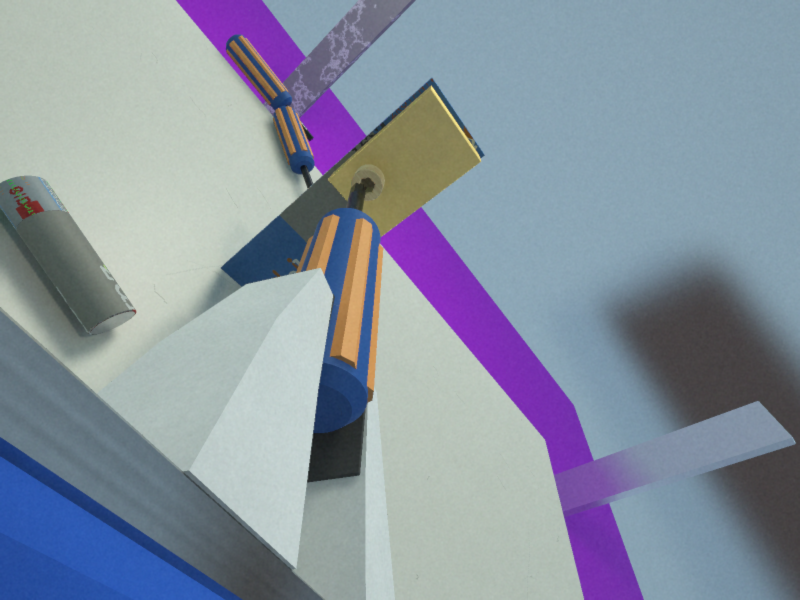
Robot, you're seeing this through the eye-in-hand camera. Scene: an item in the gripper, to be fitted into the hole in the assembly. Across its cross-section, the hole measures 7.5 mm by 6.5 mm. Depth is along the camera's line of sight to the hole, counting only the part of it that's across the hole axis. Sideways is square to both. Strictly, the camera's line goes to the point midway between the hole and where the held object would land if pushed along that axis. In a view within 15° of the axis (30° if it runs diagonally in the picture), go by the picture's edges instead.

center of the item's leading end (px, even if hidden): (358, 189)
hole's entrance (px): (366, 185)
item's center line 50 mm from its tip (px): (346, 246)
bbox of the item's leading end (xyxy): [352, 183, 364, 195]
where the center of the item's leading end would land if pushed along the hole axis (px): (361, 184)
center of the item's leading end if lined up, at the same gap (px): (364, 190)
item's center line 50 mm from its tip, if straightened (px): (335, 234)

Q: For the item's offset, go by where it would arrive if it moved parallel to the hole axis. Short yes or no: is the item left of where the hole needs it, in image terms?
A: Yes

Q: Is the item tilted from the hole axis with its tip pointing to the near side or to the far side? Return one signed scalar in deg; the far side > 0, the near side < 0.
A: -2.5

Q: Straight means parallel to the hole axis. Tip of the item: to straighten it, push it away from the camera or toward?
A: Away
